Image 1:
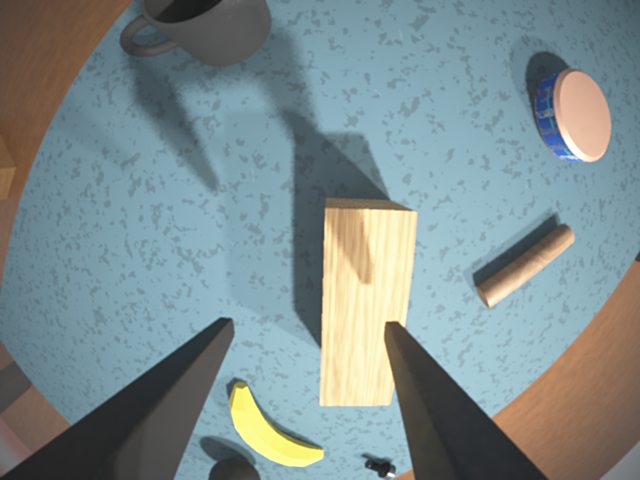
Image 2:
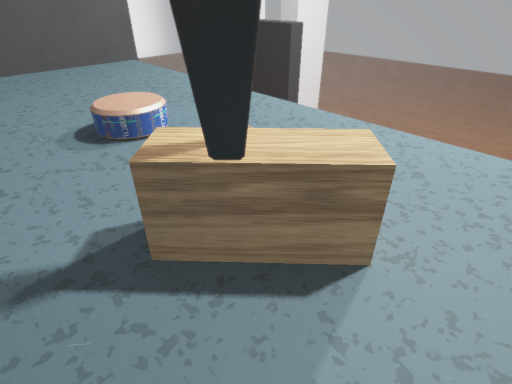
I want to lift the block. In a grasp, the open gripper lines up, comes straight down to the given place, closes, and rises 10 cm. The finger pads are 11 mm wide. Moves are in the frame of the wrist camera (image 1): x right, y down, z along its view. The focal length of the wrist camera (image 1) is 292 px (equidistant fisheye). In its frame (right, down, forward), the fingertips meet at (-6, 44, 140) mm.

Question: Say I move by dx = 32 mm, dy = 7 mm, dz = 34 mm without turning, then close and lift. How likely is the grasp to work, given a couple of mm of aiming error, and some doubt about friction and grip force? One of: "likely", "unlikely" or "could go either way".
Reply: likely

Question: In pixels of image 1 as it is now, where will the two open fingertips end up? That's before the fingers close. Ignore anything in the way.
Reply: (300, 323) and (421, 322)

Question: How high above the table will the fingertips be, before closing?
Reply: 63 mm

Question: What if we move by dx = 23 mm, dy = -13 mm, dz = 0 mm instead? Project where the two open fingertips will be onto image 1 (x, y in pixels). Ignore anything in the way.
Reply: (277, 302) and (428, 301)

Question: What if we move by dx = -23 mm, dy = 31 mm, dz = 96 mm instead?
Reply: (241, 327) and (330, 331)

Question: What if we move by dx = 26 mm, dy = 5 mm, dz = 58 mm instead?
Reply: (293, 311) and (401, 311)

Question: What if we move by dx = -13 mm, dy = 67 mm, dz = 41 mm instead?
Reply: (239, 396) and (347, 402)

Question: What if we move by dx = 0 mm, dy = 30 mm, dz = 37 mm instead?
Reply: (252, 352) and (369, 355)

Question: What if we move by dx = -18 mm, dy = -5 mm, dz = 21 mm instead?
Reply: (214, 306) and (344, 311)

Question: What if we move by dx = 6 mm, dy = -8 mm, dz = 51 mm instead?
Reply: (263, 293) and (377, 294)
